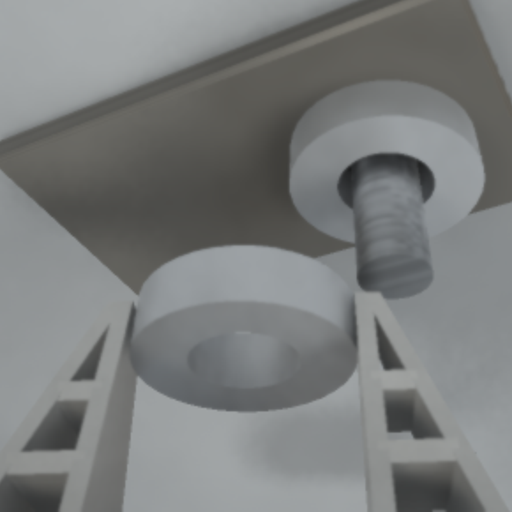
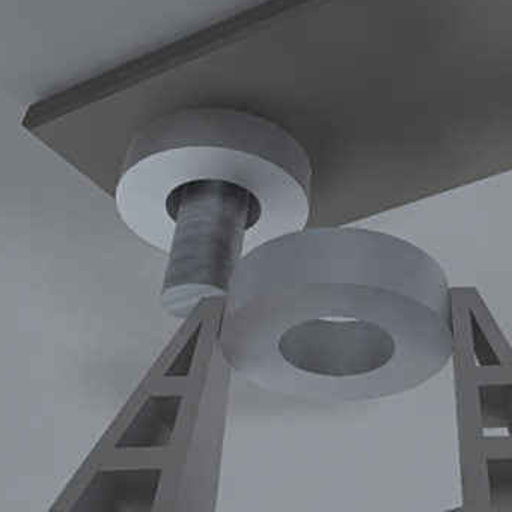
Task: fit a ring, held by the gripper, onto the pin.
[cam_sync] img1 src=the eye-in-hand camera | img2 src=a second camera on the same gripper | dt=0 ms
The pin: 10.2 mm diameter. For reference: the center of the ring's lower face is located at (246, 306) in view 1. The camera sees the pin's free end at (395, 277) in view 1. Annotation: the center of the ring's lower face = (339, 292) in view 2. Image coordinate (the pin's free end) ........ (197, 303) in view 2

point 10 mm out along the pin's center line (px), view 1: (402, 347)
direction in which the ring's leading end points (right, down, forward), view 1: [-0.01, -0.66, 0.75]
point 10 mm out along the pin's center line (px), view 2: (185, 375)
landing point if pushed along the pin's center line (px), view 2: (339, 280)
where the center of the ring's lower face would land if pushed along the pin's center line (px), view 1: (247, 295)

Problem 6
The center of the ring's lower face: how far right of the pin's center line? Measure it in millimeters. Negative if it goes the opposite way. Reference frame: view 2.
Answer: 18.8

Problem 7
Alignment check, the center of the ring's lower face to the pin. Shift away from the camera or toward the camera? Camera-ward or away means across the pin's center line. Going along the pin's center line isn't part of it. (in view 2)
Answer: away

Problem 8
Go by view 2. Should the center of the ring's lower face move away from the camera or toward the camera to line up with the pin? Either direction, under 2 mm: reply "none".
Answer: away

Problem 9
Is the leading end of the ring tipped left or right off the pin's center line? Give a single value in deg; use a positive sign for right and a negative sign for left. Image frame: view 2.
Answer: 2

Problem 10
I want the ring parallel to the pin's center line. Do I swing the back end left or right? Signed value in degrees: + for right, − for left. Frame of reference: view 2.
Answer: 2

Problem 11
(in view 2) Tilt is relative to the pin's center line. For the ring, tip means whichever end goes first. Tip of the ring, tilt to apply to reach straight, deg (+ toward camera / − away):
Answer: 2°

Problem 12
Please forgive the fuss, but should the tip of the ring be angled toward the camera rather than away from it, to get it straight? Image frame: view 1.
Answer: No
